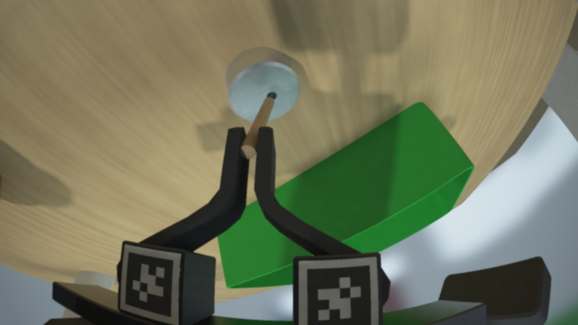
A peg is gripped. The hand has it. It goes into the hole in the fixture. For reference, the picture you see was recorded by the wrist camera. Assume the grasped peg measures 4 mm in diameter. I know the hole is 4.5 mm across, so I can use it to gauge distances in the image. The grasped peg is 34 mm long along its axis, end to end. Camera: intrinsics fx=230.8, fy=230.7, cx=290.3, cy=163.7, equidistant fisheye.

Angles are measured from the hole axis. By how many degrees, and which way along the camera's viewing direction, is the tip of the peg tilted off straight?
23° away from the camera

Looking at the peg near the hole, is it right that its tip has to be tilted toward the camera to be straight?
Yes

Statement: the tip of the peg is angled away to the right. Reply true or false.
true

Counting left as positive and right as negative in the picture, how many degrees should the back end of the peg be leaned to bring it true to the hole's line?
-15°

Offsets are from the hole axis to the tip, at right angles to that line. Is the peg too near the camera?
Yes

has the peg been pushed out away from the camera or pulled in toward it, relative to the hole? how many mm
pulled in toward the camera, 4.8 mm

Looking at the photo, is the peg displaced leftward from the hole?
Yes

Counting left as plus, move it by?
-1.8 mm
